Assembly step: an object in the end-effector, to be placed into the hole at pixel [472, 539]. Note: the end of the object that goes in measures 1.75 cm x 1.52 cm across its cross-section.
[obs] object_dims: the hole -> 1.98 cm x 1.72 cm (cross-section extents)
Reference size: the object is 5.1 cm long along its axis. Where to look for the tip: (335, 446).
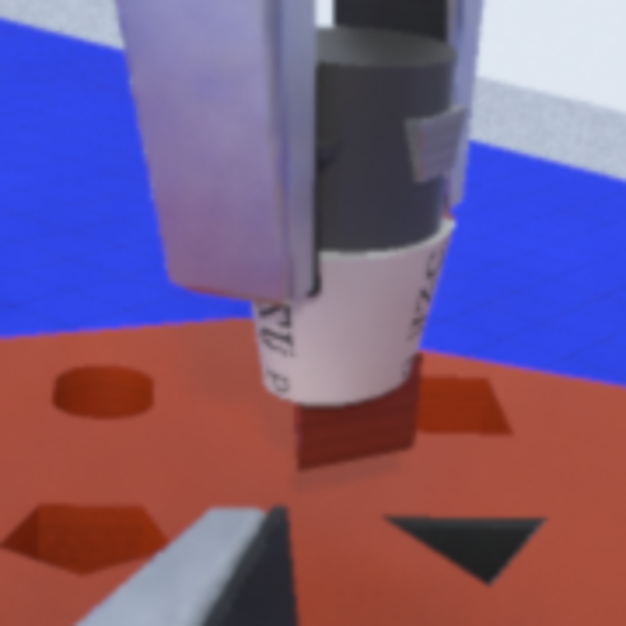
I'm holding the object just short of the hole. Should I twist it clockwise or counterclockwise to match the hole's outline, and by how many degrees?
Counterclockwise, 32 degrees.
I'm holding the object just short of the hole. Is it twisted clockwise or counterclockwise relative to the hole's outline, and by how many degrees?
Clockwise, 32 degrees.
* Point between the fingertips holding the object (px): (330, 247)
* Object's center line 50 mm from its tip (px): (363, 54)
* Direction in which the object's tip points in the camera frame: [-0.15, 0.91, 0.38]
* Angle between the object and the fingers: 5°
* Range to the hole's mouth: 21.5 cm
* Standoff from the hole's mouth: 11.3 mm
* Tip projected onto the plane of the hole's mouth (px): (329, 525)
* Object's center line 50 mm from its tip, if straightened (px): (363, 54)
